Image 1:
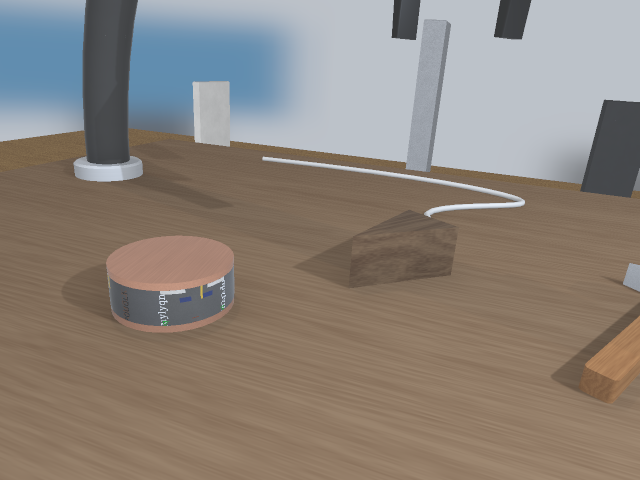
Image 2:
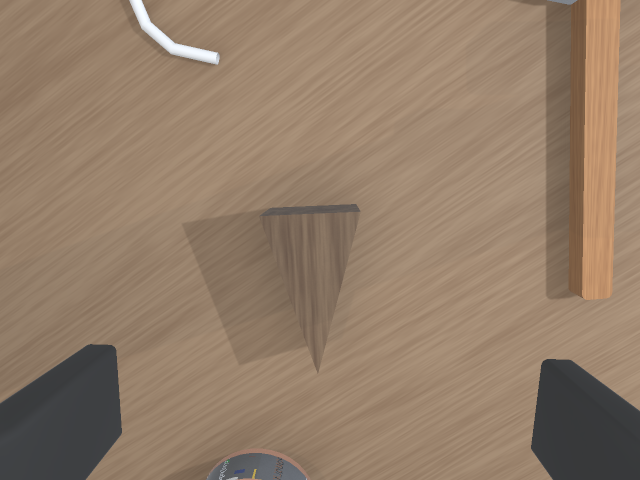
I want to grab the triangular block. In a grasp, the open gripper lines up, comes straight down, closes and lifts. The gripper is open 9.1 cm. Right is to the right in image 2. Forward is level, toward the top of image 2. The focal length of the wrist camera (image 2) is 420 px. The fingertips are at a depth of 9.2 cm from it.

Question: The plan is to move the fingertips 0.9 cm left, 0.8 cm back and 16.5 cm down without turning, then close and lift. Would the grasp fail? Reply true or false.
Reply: false
